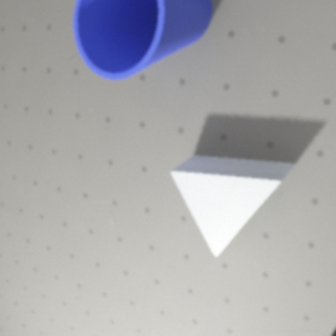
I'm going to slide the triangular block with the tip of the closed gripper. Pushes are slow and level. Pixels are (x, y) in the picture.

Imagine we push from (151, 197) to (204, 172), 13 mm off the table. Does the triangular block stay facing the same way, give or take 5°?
No
